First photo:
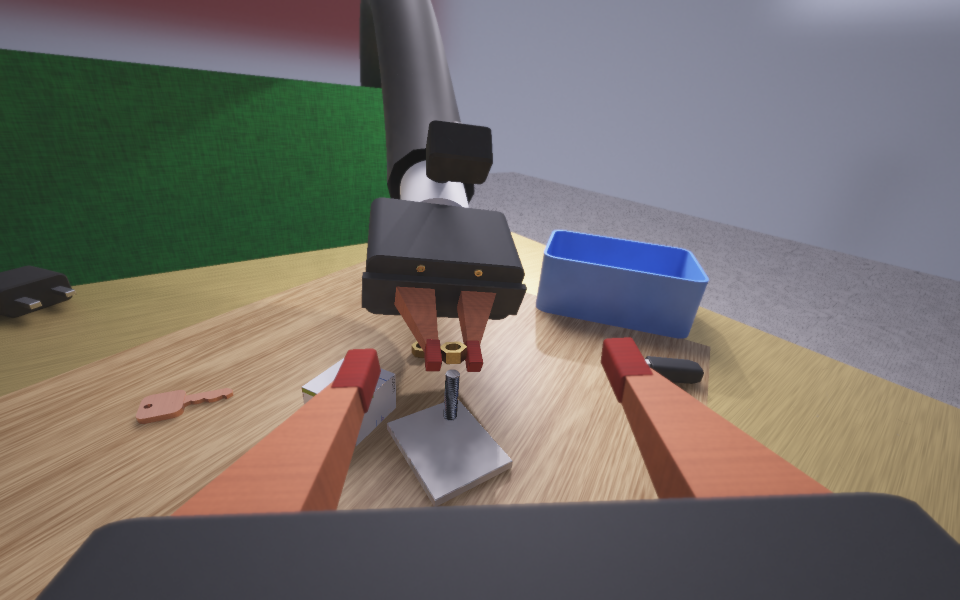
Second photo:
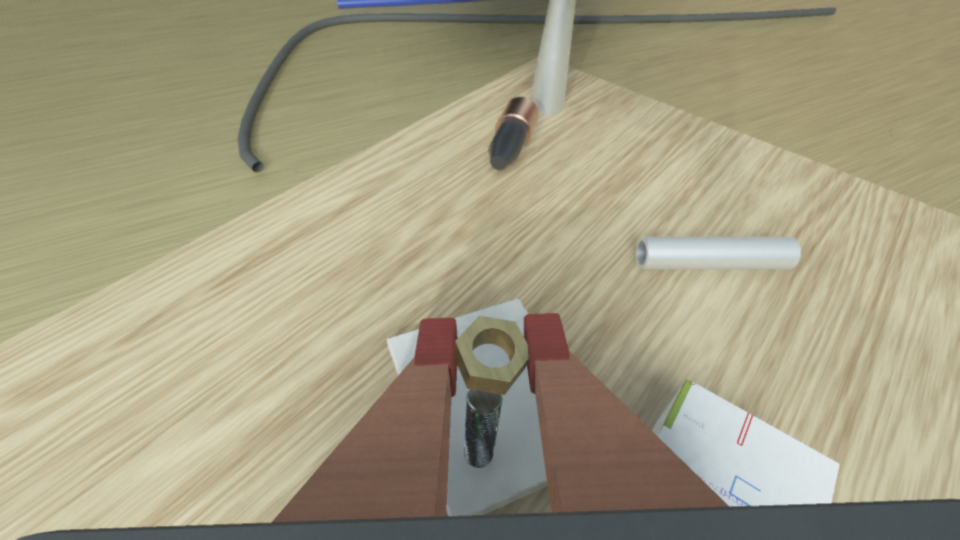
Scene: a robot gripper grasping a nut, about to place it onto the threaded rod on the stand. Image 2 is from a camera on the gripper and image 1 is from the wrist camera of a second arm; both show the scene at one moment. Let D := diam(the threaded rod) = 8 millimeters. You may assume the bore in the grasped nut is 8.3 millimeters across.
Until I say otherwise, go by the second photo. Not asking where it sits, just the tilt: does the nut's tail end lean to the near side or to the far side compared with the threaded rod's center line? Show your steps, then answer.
Lower end at [489, 362]
10 mm back along its center line: [495, 339]
If it were straight, that would be at [492, 333]
The difference has a component of 5.4 px to the near side
At about 4.44 px/mm, that's 5.4 / 4.44 = 1.2 mm
Its tail end leans asin(1.2 / 10) = 7° that way, so its lower end points to the far side
Answer: Near side
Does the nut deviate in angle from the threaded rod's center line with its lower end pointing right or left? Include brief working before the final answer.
Lower end at [489, 362]
10 mm back along its center line: [495, 339]
If it were straight, that would be at [492, 333]
The difference has a component of 3.9 px right
At about 5.39 px/mm, that's 3.9 / 5.39 = 0.7 mm
Its tail end leans asin(0.7 / 10) = 4° that way, so its lower end points left
Answer: Left
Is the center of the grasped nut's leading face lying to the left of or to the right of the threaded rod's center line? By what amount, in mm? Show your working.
Lower end at [489, 362], threaded rod at [484, 395]
Gap along the axis ≈ 10.9 mm
Pushed straight on, it lands at [486, 389]
Its miss has a component of 1.3 px right
Scale that way ≈ 4.62 px/mm
Offset = 1.3 / 4.62 = 0.3 mm
Answer: 0.3 mm right
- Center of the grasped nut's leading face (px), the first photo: [453, 358]
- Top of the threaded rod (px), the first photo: [452, 373]
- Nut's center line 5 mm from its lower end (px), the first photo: [453, 350]
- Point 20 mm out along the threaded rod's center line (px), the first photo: [454, 342]
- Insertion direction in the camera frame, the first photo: [-0.08, 0.89, 0.45]
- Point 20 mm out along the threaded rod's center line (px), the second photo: [490, 343]
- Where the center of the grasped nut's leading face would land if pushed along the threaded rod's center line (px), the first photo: [452, 375]
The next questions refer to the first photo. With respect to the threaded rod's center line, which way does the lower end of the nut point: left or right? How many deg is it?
5° right
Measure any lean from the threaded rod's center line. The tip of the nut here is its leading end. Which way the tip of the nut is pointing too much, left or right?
It points too much to the right.
